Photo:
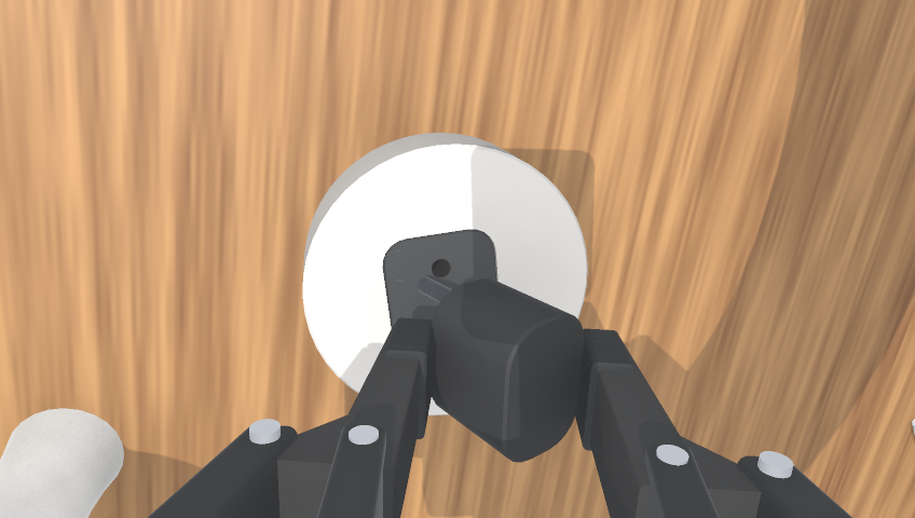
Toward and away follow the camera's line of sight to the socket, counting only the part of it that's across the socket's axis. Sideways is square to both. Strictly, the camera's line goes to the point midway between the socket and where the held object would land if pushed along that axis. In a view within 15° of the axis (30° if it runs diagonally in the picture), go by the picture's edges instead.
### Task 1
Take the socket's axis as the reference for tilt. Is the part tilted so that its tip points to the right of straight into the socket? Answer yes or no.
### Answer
no
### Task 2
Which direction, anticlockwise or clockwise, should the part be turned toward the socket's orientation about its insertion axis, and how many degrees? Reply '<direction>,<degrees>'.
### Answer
anticlockwise,6
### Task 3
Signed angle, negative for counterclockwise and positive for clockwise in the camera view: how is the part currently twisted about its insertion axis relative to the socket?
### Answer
6°
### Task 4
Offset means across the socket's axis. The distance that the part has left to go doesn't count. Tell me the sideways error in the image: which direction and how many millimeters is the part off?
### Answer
Left, 7.2 mm
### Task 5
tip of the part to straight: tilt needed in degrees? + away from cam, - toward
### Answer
+11°
